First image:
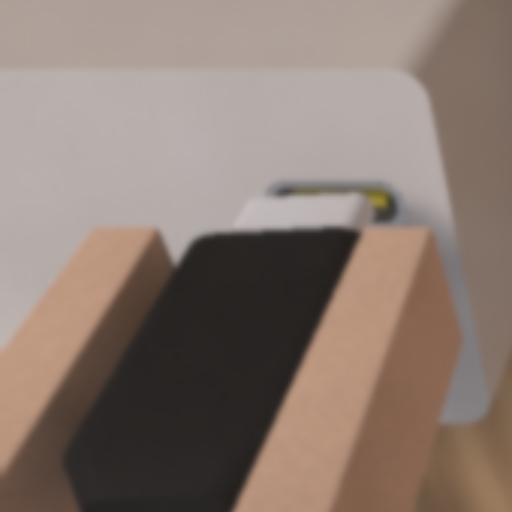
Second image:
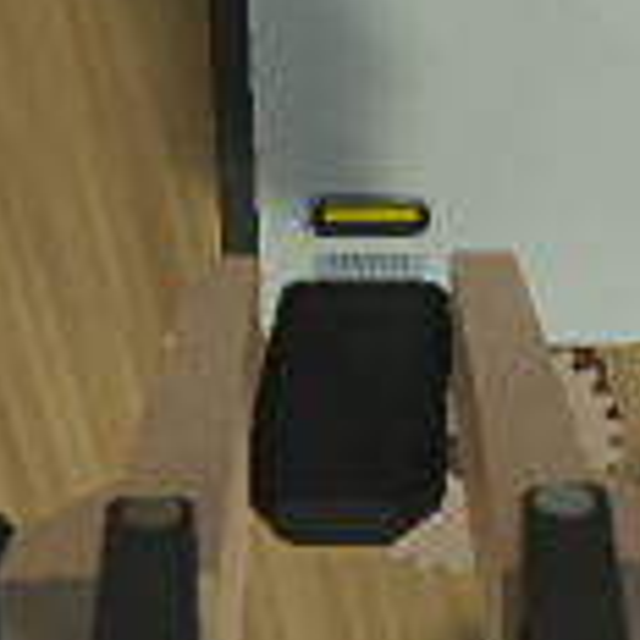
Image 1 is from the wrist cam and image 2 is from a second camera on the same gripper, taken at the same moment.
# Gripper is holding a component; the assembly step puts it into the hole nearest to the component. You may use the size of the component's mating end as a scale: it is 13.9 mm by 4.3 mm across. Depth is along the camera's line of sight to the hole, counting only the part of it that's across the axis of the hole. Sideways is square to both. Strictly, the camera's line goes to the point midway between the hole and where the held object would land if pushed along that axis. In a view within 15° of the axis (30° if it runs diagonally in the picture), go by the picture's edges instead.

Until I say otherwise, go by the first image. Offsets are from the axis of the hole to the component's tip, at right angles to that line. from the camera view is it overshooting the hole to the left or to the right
to the left

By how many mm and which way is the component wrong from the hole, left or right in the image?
2.1 mm left

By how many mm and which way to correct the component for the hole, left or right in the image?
2.1 mm right

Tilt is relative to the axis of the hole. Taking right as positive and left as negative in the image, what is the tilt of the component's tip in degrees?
-4°

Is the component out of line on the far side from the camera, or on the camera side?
On the camera side, 2.8 mm.

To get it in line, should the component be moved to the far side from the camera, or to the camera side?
To the far side from the camera, 2.8 mm.

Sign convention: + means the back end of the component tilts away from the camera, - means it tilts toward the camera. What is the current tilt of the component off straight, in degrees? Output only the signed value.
-3

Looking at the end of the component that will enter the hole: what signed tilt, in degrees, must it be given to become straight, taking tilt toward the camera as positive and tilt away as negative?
3°
